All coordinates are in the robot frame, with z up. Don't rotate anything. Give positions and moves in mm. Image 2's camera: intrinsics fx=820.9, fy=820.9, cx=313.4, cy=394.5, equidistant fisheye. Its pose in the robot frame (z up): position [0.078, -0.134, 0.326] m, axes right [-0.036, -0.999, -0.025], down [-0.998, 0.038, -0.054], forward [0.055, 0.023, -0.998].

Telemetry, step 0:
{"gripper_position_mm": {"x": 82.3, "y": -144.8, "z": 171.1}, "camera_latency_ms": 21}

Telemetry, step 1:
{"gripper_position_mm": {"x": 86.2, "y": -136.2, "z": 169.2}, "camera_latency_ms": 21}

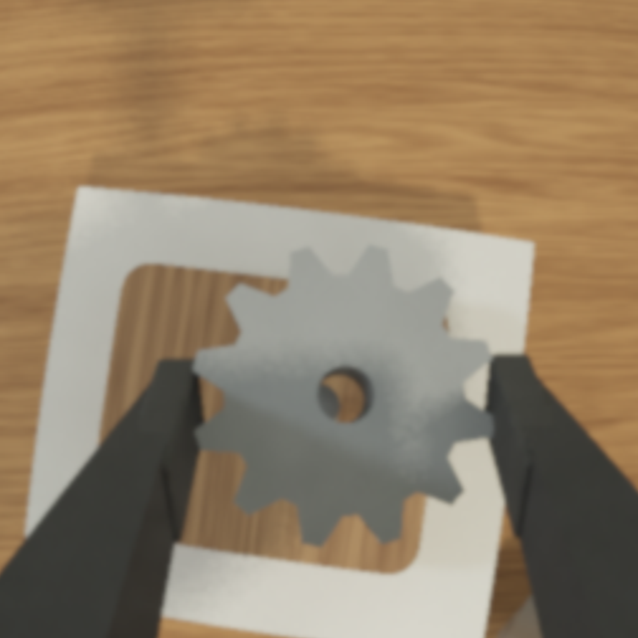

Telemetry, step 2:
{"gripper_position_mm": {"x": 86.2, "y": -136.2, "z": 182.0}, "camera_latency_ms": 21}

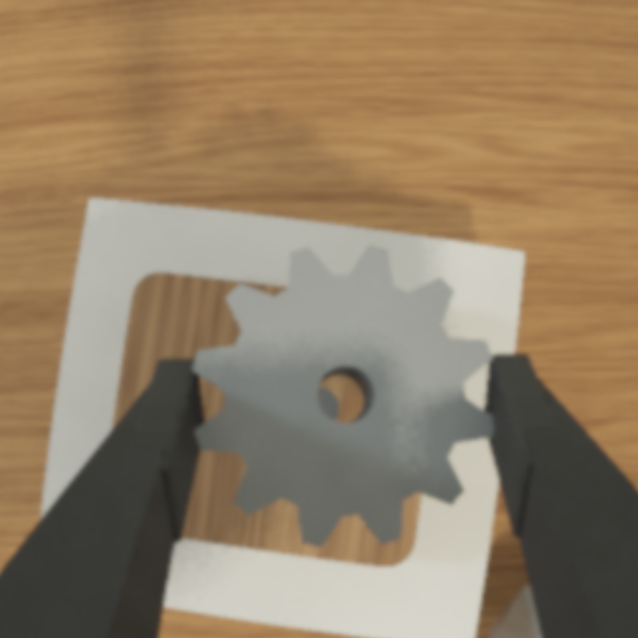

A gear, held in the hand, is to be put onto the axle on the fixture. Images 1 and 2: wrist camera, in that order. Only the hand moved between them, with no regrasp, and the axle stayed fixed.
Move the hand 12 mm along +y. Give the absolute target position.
{"x": 86.2, "y": -124.2, "z": 182.0}
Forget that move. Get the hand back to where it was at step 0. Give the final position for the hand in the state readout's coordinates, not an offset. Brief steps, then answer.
Now at {"x": 86.2, "y": -136.2, "z": 182.0}
Move by {"x": -3.9, "y": -8.6, "z": -10.9}
x: 86.2 - 3.9 = 82.3
y: -136.2 - 8.6 = -144.8
z: 182.0 - 10.9 = 171.1
Answer: {"x": 82.3, "y": -144.8, "z": 171.1}
